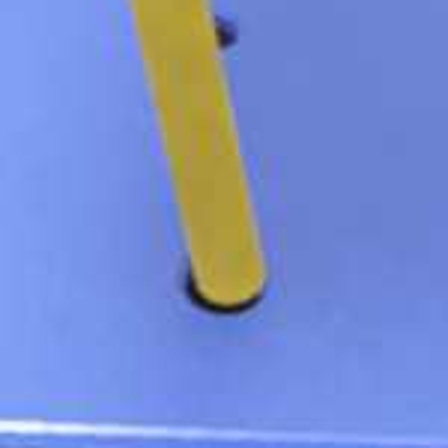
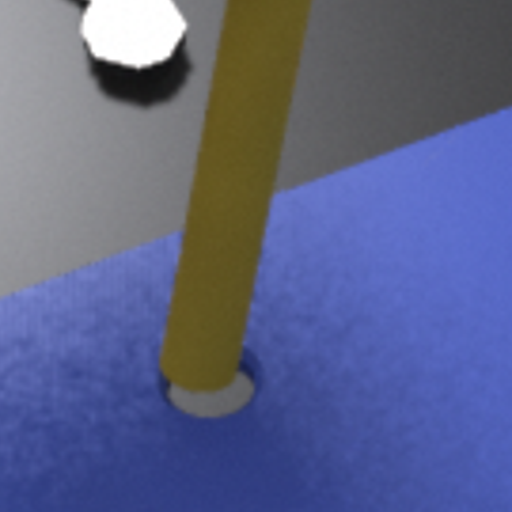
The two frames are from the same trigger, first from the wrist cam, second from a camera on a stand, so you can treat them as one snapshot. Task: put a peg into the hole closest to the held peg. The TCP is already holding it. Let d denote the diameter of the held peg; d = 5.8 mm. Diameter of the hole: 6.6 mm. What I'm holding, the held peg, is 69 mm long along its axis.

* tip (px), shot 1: (231, 278)
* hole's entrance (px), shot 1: (222, 278)
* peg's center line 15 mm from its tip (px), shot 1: (200, 140)
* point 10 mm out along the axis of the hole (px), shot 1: (227, 187)
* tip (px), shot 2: (197, 369)
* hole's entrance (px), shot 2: (210, 377)
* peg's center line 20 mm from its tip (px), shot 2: (238, 161)
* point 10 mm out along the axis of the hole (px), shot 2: (204, 283)
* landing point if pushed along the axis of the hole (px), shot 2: (198, 375)
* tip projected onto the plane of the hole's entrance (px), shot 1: (231, 284)

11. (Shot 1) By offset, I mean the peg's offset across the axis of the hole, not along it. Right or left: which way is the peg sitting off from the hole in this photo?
right

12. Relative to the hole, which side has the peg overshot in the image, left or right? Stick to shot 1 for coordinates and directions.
Right

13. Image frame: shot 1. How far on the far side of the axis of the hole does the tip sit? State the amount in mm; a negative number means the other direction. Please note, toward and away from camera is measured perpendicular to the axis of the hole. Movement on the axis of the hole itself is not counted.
-0.6

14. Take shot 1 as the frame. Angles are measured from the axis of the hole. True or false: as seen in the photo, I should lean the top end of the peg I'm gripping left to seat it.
False

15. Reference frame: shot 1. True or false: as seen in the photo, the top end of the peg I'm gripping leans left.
True

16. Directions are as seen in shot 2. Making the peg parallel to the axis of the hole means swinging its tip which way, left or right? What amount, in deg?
11 degrees right

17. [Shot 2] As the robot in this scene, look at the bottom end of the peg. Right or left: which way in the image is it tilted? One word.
left

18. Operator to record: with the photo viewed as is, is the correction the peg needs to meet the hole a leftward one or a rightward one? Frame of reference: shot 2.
Rightward

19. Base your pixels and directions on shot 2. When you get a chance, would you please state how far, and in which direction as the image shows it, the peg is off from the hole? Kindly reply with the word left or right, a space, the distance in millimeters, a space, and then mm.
left 0.9 mm

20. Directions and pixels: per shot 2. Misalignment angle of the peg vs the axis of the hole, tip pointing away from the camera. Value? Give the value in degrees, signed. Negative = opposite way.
-5

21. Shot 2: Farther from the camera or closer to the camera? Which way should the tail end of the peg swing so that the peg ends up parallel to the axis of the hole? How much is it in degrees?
5 degrees closer
